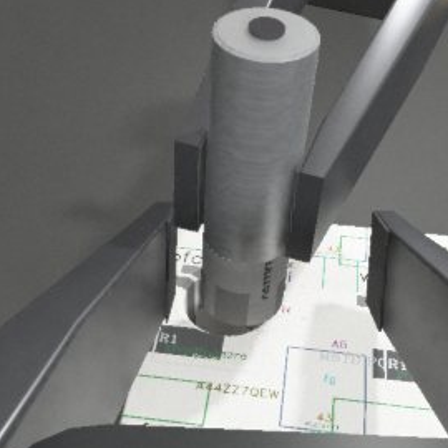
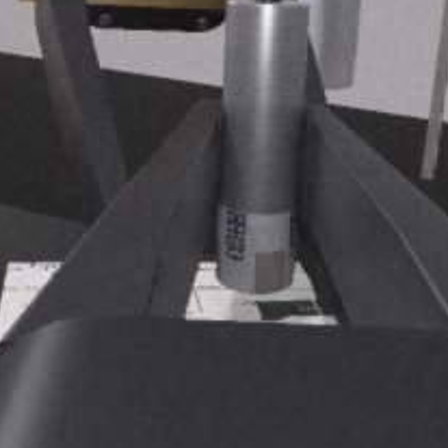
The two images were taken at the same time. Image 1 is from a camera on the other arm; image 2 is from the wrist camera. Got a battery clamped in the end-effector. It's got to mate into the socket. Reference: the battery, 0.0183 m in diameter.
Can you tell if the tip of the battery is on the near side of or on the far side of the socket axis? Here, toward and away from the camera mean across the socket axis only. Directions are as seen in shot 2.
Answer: far side

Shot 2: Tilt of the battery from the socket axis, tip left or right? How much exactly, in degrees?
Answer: 2.2° right

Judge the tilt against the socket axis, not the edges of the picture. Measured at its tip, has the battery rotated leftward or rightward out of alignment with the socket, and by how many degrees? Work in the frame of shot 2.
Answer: Rightward, 2.2°

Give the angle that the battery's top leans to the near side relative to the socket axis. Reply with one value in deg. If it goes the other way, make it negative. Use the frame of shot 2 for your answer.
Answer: 0.3

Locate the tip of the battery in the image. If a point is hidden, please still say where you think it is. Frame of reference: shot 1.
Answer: (241, 295)

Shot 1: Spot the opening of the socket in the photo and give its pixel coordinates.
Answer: (227, 298)

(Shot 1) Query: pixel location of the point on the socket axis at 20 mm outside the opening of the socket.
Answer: (229, 236)

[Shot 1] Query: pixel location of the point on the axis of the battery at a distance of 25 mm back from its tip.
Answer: (249, 210)

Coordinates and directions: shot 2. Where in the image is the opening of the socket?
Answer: (275, 337)

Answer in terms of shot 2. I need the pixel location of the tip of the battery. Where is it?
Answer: (254, 278)

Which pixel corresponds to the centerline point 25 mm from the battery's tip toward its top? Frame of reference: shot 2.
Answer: (259, 176)

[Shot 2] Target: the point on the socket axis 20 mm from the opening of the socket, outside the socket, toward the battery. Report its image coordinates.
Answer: (283, 256)

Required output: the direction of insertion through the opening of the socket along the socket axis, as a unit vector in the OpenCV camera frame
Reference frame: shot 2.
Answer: [-0.08, 0.97, 0.21]

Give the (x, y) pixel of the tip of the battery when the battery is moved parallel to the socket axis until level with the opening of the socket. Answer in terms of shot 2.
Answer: (250, 319)

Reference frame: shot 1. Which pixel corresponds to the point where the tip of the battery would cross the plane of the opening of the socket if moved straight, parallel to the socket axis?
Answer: (240, 327)
